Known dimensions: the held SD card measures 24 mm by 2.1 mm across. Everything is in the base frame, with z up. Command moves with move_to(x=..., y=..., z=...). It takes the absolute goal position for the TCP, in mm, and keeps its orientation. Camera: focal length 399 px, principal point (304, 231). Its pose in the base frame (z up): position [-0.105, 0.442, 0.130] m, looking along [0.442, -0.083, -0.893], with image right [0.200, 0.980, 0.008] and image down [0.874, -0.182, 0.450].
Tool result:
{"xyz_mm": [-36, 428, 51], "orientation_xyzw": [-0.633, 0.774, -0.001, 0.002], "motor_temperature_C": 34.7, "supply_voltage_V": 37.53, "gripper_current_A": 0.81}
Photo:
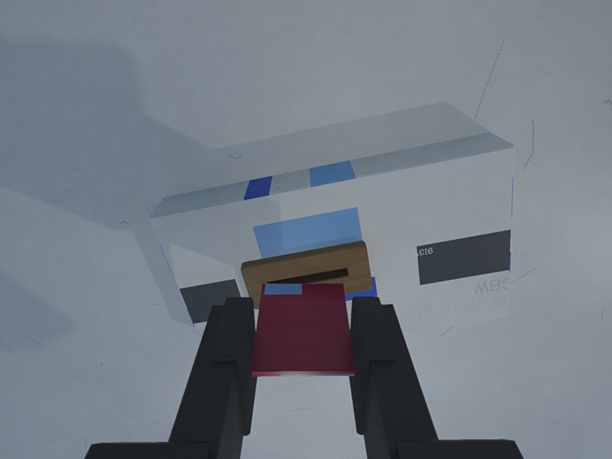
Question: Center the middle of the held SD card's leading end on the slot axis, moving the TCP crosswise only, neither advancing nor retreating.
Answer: move_to(x=-36, y=430, z=51)
